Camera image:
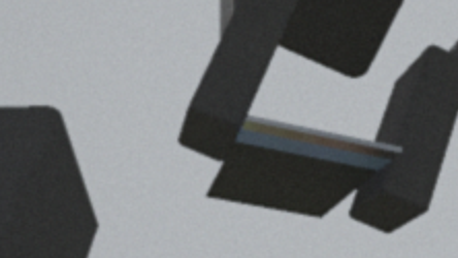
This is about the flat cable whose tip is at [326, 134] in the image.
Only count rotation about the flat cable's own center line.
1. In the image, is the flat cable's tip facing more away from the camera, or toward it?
toward
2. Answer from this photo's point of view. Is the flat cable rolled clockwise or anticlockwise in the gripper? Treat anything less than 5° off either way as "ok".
anticlockwise
